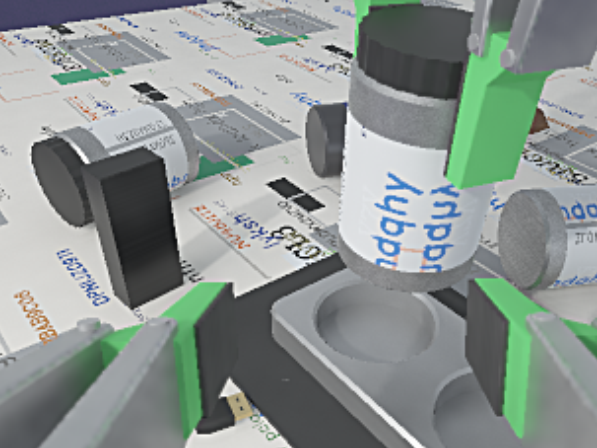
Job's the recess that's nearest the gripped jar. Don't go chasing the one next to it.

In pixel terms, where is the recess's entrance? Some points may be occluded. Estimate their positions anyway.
(376, 317)
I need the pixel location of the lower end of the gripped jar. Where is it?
(404, 250)
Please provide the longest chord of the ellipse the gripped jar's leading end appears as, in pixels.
127 px
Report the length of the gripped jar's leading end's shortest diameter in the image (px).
75 px
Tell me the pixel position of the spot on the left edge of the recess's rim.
(317, 309)
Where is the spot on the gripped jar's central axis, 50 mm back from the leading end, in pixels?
(422, 149)
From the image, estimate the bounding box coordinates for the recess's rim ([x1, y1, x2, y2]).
[316, 280, 435, 360]
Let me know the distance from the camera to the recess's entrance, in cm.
31.4 cm
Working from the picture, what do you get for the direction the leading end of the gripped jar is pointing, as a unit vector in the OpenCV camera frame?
[-0.07, 0.73, 0.68]
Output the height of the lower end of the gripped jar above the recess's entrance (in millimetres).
55.1 mm
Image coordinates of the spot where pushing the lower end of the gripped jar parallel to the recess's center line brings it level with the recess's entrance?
(391, 338)
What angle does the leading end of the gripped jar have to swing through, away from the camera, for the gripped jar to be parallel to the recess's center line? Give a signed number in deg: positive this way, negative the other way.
-1.9
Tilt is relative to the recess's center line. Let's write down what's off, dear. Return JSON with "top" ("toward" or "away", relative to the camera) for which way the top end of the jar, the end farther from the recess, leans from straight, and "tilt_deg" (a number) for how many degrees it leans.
{"top": "toward", "tilt_deg": 1.9}
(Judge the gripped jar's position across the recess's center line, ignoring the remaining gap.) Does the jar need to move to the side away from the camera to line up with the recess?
Yes
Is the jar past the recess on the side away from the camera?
No
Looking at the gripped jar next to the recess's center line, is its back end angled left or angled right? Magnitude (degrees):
right, 1.5°
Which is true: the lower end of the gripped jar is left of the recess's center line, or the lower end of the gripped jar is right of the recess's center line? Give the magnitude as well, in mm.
right, 9.5 mm
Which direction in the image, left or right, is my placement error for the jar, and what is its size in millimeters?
Right, 9.5 mm
